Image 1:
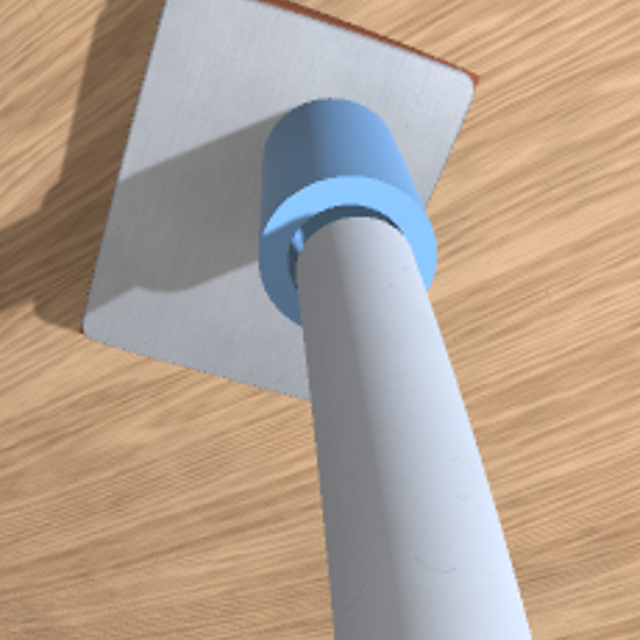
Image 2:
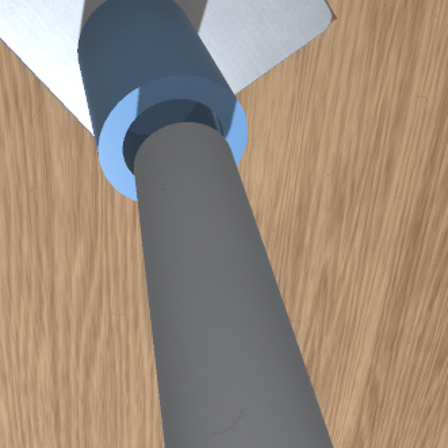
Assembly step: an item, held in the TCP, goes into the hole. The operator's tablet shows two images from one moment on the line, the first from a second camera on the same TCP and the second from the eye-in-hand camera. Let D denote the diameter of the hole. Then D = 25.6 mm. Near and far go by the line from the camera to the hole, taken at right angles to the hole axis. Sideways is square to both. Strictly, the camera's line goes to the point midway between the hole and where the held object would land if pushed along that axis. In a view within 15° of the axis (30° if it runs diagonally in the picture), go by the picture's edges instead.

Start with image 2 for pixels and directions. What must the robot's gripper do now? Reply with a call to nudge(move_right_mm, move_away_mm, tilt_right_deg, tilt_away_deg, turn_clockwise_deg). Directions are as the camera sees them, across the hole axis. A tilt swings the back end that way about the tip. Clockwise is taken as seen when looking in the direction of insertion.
nudge(-0.4, -1.9, 5, 3, 0)
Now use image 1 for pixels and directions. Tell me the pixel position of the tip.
(355, 269)
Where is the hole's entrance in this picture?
(348, 260)
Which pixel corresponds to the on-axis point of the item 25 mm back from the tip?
(372, 345)
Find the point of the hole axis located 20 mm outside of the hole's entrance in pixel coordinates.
(356, 308)
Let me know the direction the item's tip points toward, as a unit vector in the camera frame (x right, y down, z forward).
[0.01, -0.60, 0.80]
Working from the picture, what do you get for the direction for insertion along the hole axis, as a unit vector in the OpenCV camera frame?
[0.06, -0.53, 0.85]
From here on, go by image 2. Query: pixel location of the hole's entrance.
(173, 144)
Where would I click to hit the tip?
(182, 165)
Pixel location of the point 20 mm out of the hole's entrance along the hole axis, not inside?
(191, 190)
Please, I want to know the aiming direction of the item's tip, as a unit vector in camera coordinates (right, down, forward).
[0.01, -0.60, 0.80]
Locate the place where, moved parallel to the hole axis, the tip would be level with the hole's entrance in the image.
(176, 150)
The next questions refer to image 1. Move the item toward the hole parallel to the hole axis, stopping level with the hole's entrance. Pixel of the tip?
(352, 253)
